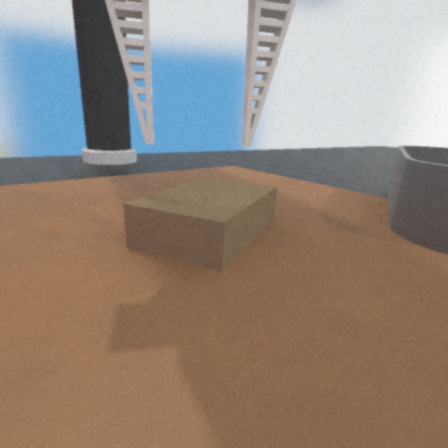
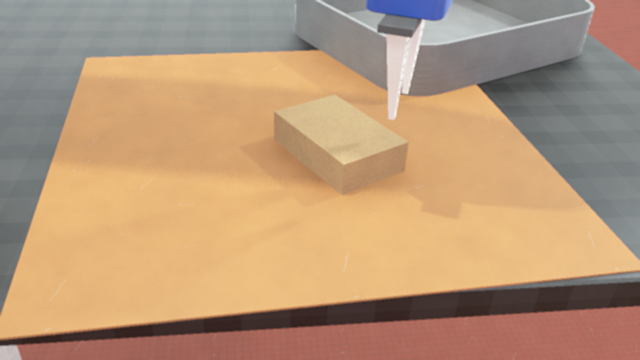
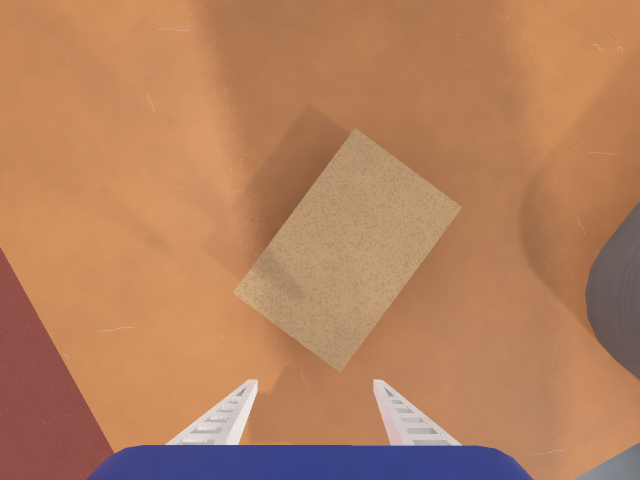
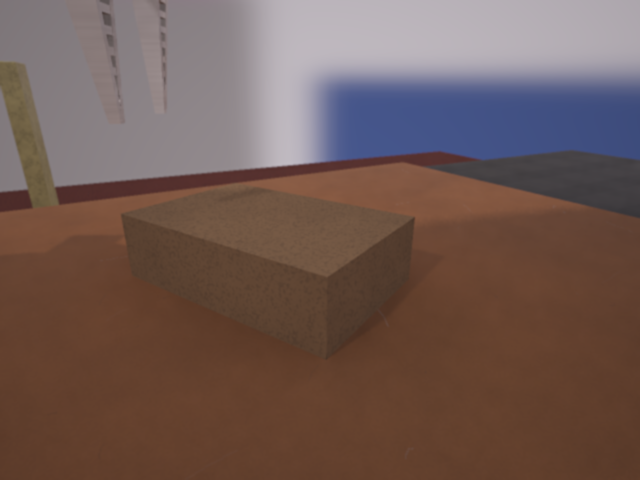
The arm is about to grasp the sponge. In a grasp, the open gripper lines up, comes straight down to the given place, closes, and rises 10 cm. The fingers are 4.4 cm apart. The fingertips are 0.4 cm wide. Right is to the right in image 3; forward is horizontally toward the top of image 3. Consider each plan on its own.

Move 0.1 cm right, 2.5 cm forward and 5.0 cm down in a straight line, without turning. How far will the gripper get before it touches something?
About 4.3 cm

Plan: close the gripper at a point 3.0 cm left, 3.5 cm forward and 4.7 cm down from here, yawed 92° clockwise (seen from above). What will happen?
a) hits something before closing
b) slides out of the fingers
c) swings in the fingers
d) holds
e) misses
b

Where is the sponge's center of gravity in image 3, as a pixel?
(345, 249)
